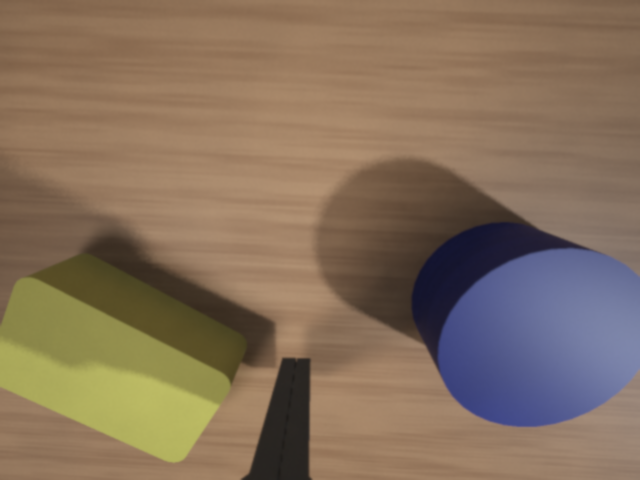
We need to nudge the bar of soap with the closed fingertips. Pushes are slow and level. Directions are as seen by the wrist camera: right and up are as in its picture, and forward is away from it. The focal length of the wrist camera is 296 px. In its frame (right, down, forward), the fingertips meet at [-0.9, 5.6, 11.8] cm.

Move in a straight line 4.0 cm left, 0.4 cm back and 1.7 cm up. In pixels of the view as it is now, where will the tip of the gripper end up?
[190, 342]

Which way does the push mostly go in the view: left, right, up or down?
left

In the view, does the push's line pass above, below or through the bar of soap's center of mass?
Above it

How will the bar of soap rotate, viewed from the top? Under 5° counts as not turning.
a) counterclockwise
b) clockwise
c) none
a

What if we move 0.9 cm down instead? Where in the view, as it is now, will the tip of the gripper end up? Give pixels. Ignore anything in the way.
[296, 404]

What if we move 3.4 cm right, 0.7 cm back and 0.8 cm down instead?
[386, 413]
